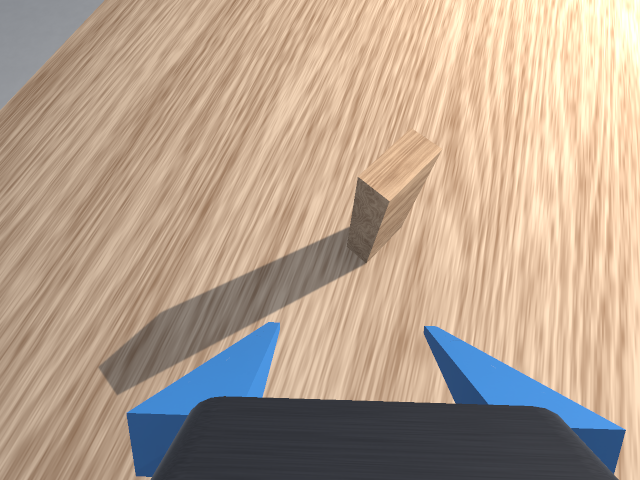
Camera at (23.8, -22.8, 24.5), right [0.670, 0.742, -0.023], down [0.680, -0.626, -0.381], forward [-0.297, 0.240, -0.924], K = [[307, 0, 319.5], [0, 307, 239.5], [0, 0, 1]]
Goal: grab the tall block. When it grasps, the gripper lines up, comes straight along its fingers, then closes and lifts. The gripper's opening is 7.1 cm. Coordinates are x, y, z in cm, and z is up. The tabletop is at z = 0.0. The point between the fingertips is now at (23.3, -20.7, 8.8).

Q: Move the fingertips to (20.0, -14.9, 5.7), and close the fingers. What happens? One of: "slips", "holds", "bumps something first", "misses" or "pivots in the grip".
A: slips

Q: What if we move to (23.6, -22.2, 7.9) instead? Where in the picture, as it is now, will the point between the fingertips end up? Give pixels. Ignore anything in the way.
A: (333, 354)

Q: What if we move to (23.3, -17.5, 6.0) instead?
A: (385, 296)
